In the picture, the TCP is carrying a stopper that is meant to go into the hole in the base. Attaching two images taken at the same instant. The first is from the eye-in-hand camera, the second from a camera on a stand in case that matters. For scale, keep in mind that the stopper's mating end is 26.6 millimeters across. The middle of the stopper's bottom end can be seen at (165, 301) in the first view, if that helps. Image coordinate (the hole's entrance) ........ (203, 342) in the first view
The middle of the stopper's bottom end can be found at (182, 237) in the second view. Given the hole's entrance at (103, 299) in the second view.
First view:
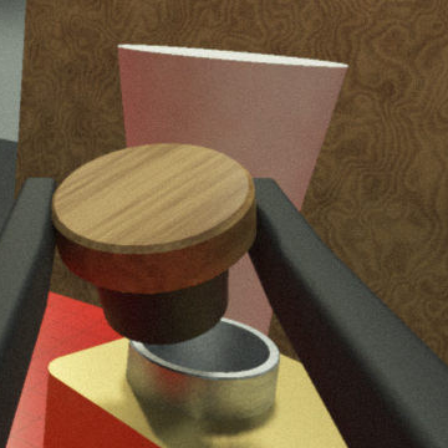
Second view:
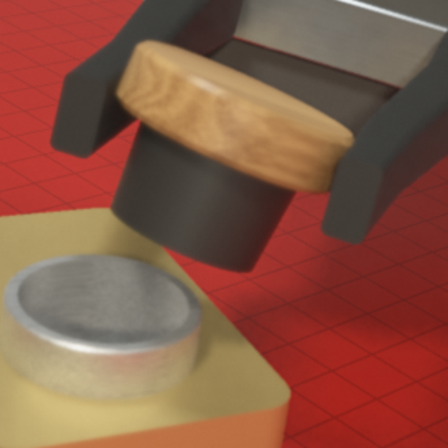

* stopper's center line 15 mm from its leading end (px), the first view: (156, 238)
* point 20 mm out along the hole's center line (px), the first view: (214, 250)
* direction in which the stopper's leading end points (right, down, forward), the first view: [0.15, 0.88, 0.46]
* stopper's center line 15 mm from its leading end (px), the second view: (220, 152)
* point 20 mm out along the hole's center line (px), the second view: (117, 186)
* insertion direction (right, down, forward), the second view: [-0.15, 0.89, 0.43]
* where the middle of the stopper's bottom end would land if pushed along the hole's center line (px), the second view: (173, 296)
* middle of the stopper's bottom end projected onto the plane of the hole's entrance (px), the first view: (159, 352)

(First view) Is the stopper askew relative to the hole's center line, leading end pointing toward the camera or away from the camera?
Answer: away

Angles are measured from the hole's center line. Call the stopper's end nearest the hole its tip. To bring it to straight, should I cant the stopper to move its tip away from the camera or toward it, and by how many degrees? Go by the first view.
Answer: Tip toward the camera, 19°

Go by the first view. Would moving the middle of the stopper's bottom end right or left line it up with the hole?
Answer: right

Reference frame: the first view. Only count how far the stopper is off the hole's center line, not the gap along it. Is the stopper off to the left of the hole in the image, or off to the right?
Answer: It's off to the left.

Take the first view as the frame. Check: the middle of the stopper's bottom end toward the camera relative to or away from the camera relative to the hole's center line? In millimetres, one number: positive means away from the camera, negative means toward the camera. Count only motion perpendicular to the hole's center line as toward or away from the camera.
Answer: -8

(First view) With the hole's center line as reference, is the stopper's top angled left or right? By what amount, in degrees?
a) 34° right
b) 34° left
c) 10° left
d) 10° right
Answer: c

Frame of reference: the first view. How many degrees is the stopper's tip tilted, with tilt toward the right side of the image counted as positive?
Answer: 10°

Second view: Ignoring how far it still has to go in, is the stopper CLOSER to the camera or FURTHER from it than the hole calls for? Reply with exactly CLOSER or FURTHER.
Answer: FURTHER

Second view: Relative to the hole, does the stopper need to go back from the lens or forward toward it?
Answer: Forward toward the lens, 4 mm.
